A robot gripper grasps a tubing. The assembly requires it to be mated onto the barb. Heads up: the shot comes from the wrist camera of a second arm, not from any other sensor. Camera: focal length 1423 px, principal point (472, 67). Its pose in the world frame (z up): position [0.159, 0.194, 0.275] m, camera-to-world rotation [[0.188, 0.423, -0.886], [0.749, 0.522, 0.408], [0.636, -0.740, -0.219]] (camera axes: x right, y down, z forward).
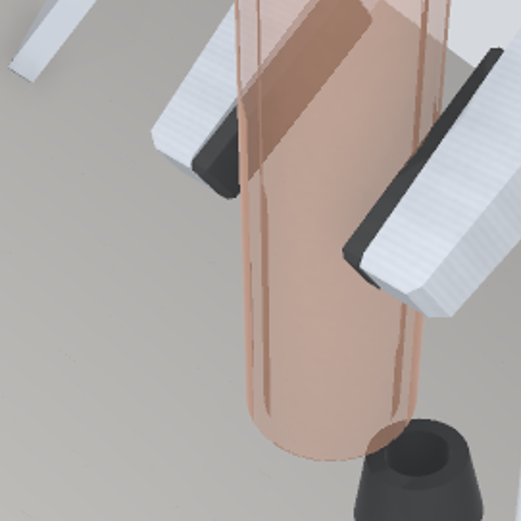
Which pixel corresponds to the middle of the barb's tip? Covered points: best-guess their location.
(417, 453)

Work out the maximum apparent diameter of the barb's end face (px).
103 px

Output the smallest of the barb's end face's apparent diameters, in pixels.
71 px

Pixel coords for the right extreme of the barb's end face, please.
(468, 450)

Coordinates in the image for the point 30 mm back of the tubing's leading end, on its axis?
(339, 126)

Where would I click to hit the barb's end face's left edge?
(365, 456)

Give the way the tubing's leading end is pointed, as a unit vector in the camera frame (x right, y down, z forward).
[-0.08, 0.79, 0.61]

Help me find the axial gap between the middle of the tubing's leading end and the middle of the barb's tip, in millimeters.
4 mm

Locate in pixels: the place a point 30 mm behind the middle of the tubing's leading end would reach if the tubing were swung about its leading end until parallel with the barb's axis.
(315, 83)

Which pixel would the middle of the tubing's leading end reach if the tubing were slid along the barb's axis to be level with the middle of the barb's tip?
(334, 426)

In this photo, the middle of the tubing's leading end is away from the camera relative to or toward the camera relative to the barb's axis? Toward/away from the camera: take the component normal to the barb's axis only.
Away

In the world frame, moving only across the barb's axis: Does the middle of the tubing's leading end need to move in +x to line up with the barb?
Yes

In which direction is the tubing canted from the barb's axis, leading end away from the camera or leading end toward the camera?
Away

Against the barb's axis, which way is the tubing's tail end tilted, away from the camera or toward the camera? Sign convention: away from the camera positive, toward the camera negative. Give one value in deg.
-11

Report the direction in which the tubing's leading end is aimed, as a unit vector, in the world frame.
[-0.22, 0.60, -0.77]

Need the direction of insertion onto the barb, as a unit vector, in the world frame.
[-0.02, 0.65, -0.76]

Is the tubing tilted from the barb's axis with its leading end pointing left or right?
Left

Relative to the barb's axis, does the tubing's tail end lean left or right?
Right
